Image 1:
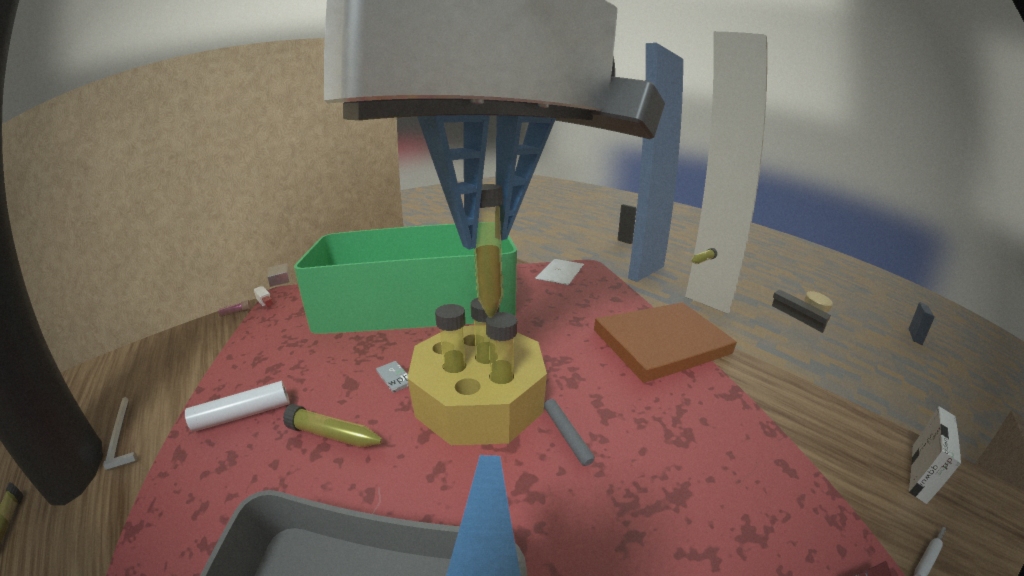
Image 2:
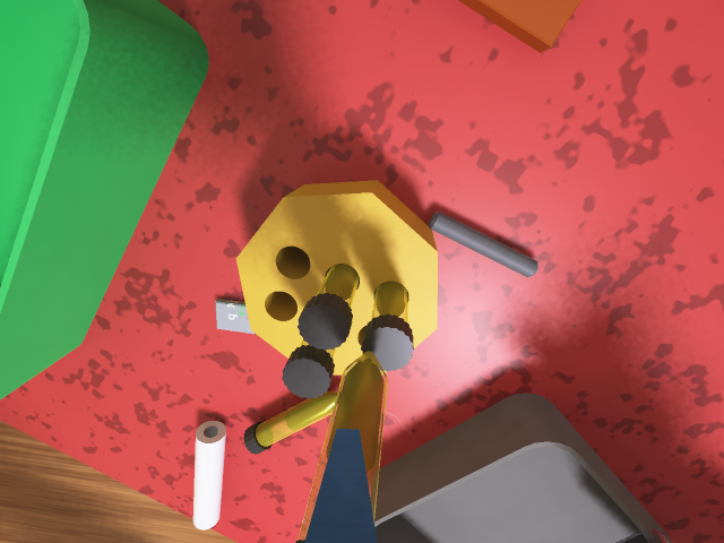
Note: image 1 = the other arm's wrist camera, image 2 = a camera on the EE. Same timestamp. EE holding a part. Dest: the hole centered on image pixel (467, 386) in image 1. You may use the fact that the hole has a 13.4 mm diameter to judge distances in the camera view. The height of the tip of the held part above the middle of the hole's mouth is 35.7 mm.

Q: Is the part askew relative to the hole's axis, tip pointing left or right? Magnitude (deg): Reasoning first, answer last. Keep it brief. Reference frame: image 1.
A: Tip at (491, 316)
50 mm back along its center line: (485, 216)
If it were straight, that would be at (489, 215)
The difference has a component of 3.9 px left
At about 2.3 px/mm, that's 3.9 / 2.3 = 1.7 mm
Its tail end leans asin(1.7 / 50) = 2° that way, so its tip points right
Answer: right, 2 degrees

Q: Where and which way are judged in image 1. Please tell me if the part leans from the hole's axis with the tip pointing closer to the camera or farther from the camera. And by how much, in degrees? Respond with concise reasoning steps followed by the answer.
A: If it were straight, the part would be seen about 60° from end-on
It's seen about 60° from end-on
Its tail end leans 60 - 60 = 0°
Answer: 0 degrees

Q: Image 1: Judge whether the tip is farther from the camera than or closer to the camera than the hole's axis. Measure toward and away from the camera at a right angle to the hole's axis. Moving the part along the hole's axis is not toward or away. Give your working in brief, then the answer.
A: Image 1: tip at (491, 316), hole at (467, 386)
Image 2: tip at (369, 355), hole at (374, 338)
Let g be the gap along the axis, d the offset away from image 1's camera, and s the offset to the right in image 1
s ≈ 13.4 mm
In image 1 it looks 33.2 mm out along the axis: 0.76 g + 0.65 d - 0.03 s = 33.2
In image 2 it looks 5.0 mm out along the axis: 0.54 g - 0.47 d - 0.7 s = 5.0
Solving: g = 35.5 mm, d = 10.2 mm
Answer: farther
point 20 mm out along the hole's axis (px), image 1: (465, 355)
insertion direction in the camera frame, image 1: [0.00, 0.90, 0.44]
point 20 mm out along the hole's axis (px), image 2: (370, 369)
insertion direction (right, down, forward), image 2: [0.11, -0.37, 0.92]
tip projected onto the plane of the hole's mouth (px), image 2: (377, 301)
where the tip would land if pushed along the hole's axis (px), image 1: (492, 373)

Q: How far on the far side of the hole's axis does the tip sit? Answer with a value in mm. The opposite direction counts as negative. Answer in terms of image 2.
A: -16.7

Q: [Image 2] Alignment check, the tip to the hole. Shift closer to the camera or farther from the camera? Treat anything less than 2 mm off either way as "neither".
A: farther

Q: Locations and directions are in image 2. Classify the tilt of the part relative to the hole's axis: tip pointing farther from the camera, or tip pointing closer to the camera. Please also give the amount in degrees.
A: closer, 2 degrees
